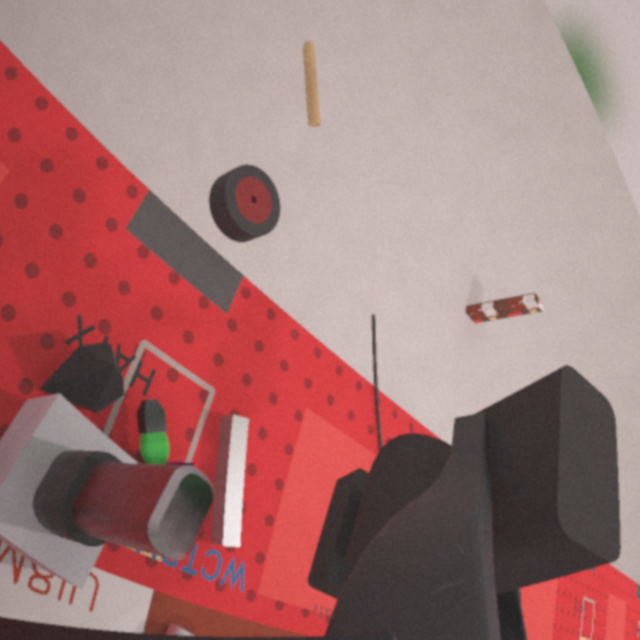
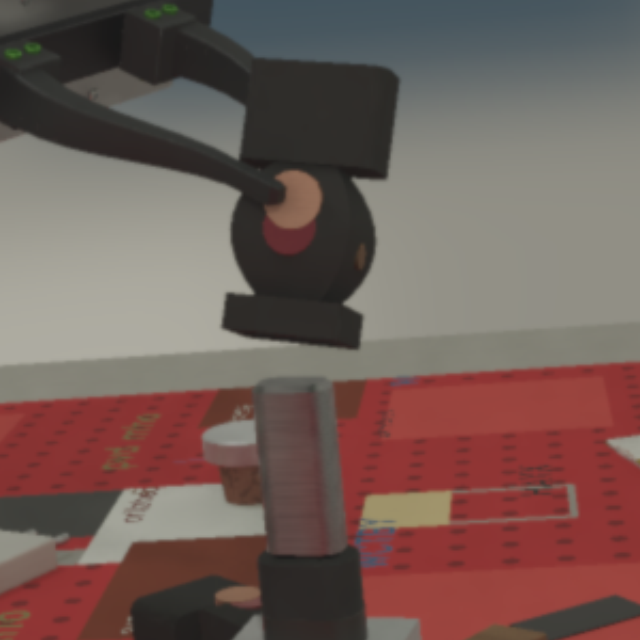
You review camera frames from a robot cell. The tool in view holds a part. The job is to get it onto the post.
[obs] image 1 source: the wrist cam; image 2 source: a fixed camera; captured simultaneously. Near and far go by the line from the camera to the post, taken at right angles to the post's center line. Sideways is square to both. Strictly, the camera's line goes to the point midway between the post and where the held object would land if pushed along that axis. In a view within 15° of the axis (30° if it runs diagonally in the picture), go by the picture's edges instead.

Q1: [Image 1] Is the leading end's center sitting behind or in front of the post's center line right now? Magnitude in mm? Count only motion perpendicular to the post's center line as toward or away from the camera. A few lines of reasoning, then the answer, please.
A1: Image 1: leading end at (358, 547), post at (186, 513)
Image 2: leading end at (290, 339), post at (291, 380)
Let g be the gap along the axis, d the offset away from image 1's camera, and s the offset downward in image 1
s ≈ 4.1 mm
In image 1 it looks 49.4 mm out along the axis: 0.55 g + 0.83 d - 0.02 s = 49.4
In image 2 it looks 11.9 mm out along the axis: 0.98 g - 0.22 d - 0.02 s = 11.9
Solving: g = 22.3 mm, d = 44.8 mm
So: 44.8 mm behind
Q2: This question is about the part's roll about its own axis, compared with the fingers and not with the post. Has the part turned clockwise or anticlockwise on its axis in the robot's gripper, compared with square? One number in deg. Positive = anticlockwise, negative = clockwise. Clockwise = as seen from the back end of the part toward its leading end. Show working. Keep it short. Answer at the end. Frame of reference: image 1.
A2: Across its leading end, its midline runs from (344, 603) to (371, 496)
Square in the fingers, that would run from (323, 587) to (389, 512)
So it's rolled about 25° anticlockwise
So: 25
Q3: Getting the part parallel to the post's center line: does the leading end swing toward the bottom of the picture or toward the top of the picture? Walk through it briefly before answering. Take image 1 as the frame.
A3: Leading end at (358, 547)
50 mm back along its center line: (483, 502)
If it were straight, that would be at (516, 555)
The difference has a component of 51.8 px toward the top of the picture
At about 4.12 px/mm, that's 51.8 / 4.12 = 12.6 mm
Its back end leans asin(12.6 / 50) = 15° that way, so its leading end points toward the bottom of the picture
So: up
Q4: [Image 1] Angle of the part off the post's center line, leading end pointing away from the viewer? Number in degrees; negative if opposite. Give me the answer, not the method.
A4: 15
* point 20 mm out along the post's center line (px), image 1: (232, 518)
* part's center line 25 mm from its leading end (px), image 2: (301, 254)
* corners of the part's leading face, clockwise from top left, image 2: (219, 328), (338, 341), (360, 350), (246, 338)
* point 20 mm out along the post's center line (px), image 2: (285, 318)
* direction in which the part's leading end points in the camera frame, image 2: [-0.13, 0.98, -0.13]
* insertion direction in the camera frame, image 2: [0.10, 0.99, 0.14]
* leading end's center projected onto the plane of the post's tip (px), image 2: (297, 414)
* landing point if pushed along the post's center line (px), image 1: (303, 542)
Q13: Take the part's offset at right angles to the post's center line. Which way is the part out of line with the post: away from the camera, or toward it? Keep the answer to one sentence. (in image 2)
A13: It is out of line toward the camera.
